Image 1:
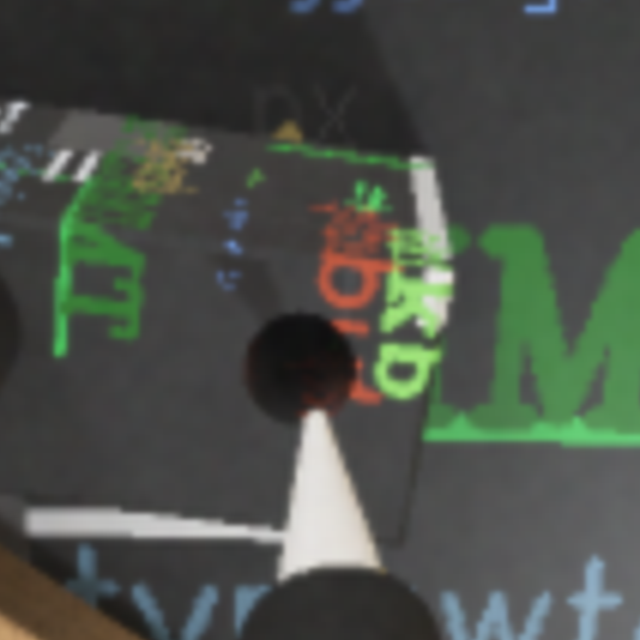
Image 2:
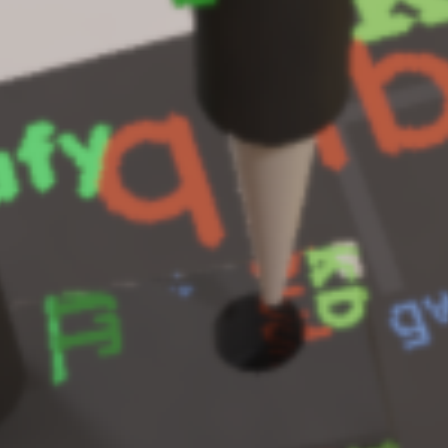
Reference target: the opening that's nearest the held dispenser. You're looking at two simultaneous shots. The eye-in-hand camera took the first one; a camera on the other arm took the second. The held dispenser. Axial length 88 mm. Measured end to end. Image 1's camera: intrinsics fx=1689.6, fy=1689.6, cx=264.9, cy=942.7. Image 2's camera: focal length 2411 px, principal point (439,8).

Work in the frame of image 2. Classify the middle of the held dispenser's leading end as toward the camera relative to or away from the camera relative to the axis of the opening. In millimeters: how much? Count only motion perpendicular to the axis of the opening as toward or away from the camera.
2 mm toward
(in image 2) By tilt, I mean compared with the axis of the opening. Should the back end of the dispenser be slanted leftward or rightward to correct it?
It should be slanted leftward.
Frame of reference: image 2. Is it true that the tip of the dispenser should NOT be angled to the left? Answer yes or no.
yes
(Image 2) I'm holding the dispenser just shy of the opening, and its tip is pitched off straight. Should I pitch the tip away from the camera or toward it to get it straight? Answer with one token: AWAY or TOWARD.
TOWARD
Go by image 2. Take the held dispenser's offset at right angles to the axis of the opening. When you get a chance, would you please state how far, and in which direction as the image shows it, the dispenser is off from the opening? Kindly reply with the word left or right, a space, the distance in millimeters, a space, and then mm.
right 2 mm
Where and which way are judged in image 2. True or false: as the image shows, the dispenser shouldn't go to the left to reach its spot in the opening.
False
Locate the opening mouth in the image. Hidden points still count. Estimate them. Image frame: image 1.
(299,370)
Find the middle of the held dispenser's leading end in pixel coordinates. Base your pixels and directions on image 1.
(316,422)
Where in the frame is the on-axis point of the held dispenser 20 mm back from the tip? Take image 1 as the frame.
(324,518)
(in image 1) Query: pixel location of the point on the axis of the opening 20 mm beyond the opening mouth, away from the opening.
(294,438)
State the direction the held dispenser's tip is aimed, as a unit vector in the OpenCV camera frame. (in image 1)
[-0.01, -0.64, 0.77]
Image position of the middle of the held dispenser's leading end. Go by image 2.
(272,297)
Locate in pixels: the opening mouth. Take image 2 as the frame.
(259,332)
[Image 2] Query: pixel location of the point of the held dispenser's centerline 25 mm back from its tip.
(272,179)
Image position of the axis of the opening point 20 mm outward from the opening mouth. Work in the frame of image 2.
(244,235)
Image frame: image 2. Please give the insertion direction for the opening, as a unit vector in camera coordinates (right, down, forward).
[0.02, 0.64, 0.77]
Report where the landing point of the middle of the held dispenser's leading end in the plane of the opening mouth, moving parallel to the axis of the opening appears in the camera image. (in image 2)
(278,341)
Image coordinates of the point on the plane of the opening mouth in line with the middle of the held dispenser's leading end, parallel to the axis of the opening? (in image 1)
(317,391)
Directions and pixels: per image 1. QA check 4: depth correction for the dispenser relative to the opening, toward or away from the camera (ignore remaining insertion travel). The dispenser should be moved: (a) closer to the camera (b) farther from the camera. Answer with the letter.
a
